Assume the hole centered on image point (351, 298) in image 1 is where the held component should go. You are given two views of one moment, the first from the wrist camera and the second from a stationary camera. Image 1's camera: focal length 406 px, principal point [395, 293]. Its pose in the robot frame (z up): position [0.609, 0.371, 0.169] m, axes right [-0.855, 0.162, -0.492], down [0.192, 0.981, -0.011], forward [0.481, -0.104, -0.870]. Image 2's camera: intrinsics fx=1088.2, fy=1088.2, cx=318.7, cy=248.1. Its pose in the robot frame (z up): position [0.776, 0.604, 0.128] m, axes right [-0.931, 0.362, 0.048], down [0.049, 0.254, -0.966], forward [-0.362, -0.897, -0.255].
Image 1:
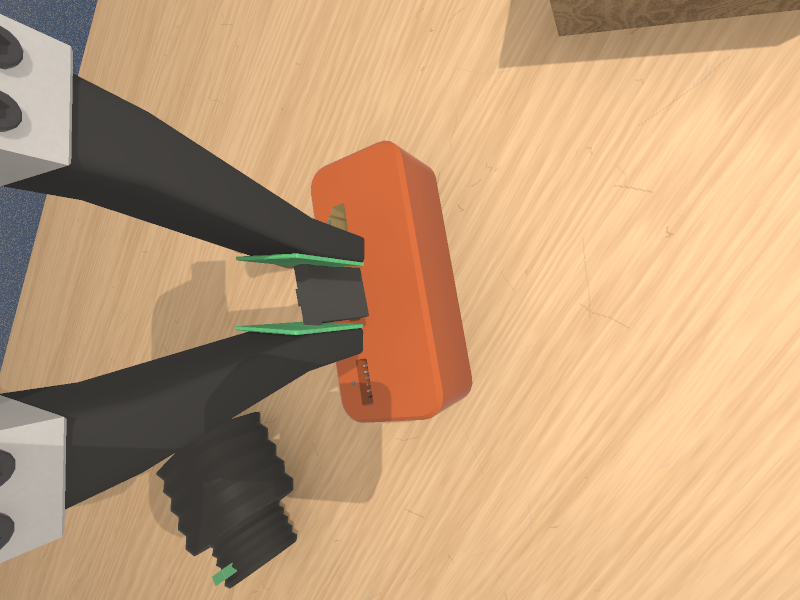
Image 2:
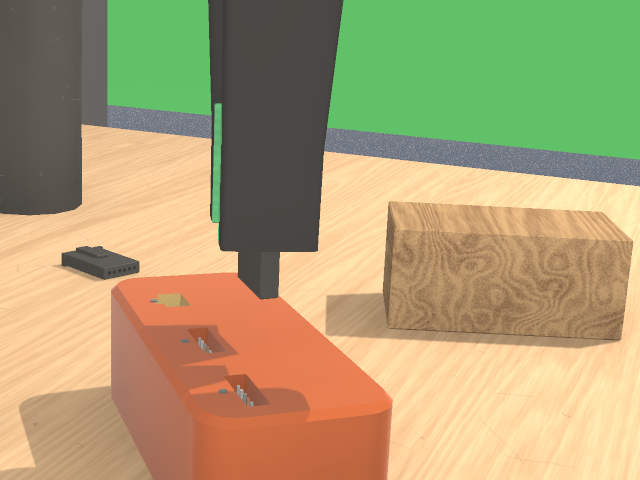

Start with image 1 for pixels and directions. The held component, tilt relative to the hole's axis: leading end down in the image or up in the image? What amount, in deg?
2 deg up

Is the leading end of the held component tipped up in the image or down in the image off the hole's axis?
Up

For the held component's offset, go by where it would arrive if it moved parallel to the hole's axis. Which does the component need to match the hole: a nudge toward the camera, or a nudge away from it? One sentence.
It needs a nudge away from the camera.

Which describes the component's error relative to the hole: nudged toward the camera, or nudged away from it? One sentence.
It's nudged toward the camera.

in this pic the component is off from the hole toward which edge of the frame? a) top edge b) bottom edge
a

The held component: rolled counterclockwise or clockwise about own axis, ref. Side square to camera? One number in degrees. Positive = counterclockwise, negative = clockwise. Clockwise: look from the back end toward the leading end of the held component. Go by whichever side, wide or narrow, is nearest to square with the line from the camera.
10

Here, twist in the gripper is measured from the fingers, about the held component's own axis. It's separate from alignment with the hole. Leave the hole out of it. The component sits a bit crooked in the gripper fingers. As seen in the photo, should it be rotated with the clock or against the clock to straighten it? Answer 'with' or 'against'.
with

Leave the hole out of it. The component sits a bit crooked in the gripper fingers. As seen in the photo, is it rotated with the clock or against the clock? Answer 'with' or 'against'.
against
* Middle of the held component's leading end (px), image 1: [359, 293]
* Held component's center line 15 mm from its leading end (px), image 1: [333, 294]
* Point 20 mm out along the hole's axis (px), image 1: [319, 298]
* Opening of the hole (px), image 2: [206, 339]
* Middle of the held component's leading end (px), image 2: [257, 287]
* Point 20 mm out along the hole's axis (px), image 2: [207, 263]
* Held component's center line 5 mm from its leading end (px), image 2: [258, 268]
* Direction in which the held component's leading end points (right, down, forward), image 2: [-0.04, 0.96, 0.29]
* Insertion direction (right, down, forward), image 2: [-0.05, 0.97, 0.25]
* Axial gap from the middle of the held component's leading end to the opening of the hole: 13 mm
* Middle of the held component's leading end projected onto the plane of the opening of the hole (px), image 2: [255, 336]
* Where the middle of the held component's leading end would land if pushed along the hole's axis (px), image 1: [378, 293]

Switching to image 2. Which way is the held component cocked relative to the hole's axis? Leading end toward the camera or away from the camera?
Away
